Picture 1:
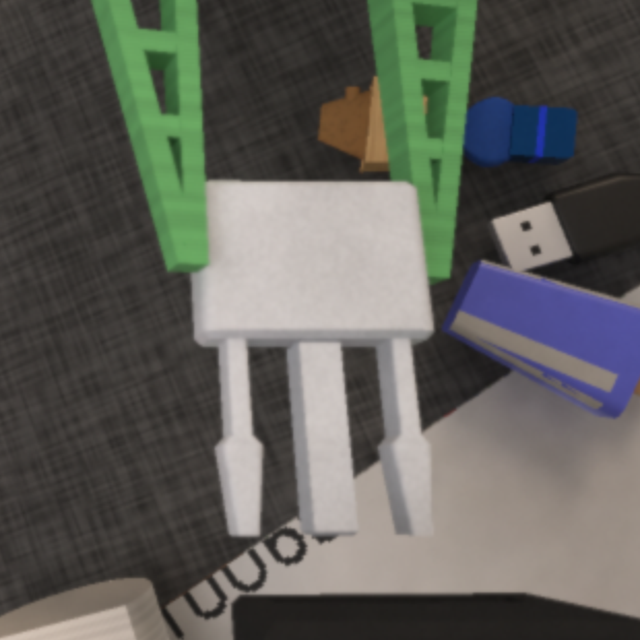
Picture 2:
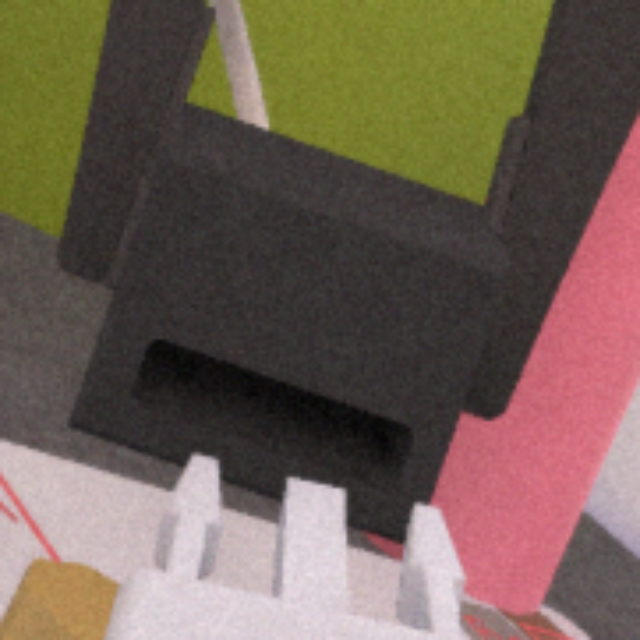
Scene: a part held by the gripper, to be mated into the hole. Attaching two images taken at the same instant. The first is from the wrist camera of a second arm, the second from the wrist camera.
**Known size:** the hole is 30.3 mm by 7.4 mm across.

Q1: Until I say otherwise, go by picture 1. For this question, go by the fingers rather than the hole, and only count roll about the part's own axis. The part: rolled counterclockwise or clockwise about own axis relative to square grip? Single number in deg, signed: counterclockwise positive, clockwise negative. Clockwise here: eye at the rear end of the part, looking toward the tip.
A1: -10.8

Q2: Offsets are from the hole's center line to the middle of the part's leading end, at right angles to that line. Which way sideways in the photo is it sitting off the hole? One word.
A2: left

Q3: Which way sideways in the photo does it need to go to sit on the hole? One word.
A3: right

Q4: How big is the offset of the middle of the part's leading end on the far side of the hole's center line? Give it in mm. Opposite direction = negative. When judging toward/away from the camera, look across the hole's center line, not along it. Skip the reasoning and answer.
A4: 3

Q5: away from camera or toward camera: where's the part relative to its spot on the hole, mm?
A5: away from camera, 3 mm

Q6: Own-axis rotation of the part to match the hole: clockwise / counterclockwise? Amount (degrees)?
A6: 7.1° clockwise

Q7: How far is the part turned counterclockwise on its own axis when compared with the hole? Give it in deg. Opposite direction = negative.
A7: 7.1
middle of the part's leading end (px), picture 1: [329, 535]
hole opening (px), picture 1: [392, 599]
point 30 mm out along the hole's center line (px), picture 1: [365, 365]
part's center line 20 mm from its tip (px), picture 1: [316, 387]
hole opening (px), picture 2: [272, 414]
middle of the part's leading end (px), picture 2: [310, 510]
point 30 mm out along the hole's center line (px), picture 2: [264, 550]
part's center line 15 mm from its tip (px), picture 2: [308, 585]
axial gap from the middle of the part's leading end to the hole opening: 8 mm
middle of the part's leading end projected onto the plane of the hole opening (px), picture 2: [310, 477]
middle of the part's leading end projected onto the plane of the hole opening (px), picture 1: [335, 595]

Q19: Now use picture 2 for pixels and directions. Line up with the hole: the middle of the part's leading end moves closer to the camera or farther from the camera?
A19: closer
